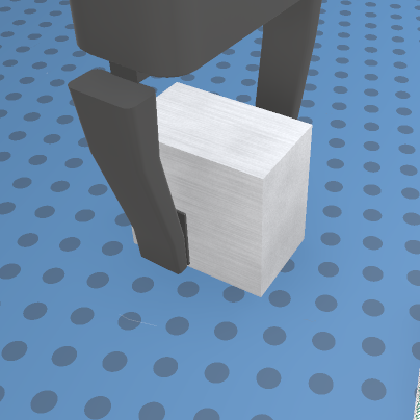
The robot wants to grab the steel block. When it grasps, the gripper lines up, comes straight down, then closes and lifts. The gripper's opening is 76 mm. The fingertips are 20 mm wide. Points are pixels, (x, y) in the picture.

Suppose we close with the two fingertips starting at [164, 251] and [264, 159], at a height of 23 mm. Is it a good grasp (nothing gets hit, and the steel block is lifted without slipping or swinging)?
Yes.
